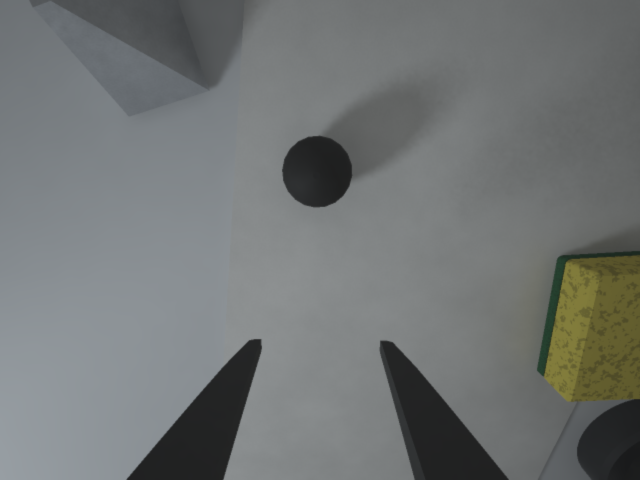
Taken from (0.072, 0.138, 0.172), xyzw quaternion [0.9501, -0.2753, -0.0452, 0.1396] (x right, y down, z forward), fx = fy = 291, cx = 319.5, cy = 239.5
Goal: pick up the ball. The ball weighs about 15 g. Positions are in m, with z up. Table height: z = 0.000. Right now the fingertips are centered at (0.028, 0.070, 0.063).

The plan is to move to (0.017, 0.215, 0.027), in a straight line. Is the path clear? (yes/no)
yes

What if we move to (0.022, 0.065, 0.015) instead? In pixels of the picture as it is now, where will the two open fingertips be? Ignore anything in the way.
(273, 304) and (359, 305)

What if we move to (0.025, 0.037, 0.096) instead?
(290, 470) and (434, 473)

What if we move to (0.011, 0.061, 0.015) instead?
(263, 317) and (347, 318)

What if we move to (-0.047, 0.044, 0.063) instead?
(170, 448) and (274, 450)
